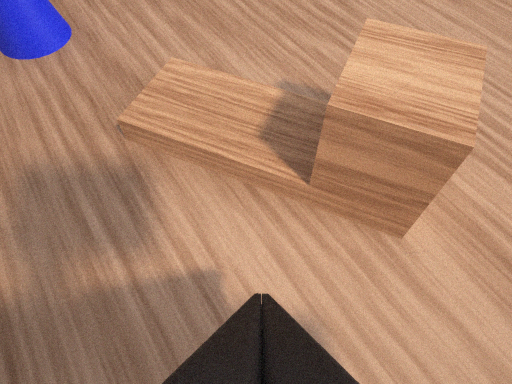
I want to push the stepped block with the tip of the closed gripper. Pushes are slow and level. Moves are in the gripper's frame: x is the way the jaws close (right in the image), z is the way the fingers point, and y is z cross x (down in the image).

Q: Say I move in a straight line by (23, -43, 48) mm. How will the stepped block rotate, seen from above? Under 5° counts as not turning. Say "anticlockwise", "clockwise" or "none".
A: none

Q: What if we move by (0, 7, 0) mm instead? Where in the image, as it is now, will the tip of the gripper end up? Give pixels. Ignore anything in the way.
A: (261, 320)

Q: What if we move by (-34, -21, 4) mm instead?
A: (145, 224)

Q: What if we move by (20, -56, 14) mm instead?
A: (334, 100)

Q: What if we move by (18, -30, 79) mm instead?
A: (299, 152)

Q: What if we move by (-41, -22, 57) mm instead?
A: (166, 177)

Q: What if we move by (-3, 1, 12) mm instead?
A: (253, 281)
